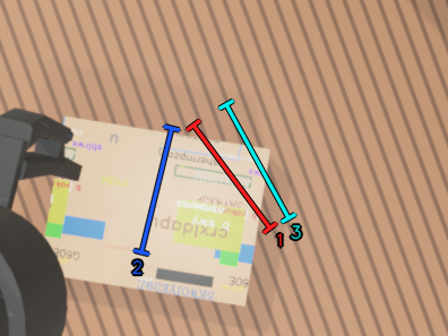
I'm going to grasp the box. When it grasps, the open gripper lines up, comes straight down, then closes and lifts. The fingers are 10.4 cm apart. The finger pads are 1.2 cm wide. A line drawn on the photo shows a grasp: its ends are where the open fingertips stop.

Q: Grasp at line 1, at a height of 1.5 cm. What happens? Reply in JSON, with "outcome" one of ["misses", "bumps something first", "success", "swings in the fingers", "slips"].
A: {"outcome": "slips"}
